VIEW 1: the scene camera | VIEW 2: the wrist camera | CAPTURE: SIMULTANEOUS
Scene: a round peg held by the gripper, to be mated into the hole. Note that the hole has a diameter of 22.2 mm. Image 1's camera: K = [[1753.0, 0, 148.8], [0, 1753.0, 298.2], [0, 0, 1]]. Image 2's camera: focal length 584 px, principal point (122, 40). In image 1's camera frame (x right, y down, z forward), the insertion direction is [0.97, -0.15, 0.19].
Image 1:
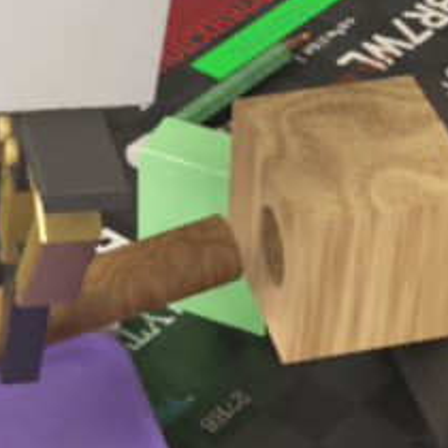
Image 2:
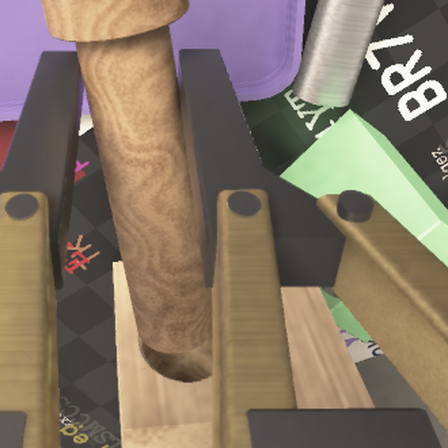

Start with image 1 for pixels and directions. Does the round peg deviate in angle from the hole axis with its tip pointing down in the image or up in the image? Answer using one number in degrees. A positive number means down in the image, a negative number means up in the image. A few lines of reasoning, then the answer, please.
Tip at (227, 246)
30 mm back along its center line: (125, 282)
If it were straight, that would be at (119, 263)
The difference has a component of 19.2 px down in the image
At about 3.76 px/mm, that's 19.2 / 3.76 = 5.1 mm
Its rear end leans asin(5.1 / 30) = 10° that way, so its tip points up in the image
=> -10
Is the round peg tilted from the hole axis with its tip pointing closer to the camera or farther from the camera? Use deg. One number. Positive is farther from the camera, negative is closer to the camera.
+3
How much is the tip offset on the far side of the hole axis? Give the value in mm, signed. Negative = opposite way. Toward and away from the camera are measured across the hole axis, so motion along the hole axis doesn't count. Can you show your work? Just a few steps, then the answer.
Image 1: tip at (227, 246), hole at (271, 247)
Image 2: tip at (176, 320), hole at (184, 338)
Let g be the gap along the axis, d the offset away from image 1's camera, and s the offset downward in image 1
s ≈ -2.1 mm
In image 1 it looks 11.4 mm out along the axis: 0.96 g + 0.26 d = 11.4
In image 2 it looks -2.1 mm across the axis (right is positive): 0.62 d - 0.78 s = -2.1
Solving: g = 13.5 mm, d = -6.0 mm
=> -6.0
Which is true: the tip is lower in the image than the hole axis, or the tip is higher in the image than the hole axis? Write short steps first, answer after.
Tip at (227, 246), hole at (271, 247)
Gap along the axis ≈ 13.5 mm
Pushed straight in, it lands at (275, 239)
Its miss has a component of 7.6 px up in the image
Scale that way ≈ 3.67 px/mm
Offset = 7.6 / 3.67 = 2.1 mm
=> higher
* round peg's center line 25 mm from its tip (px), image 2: (159, 234)
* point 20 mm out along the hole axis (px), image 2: (185, 281)
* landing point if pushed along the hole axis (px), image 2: (175, 358)
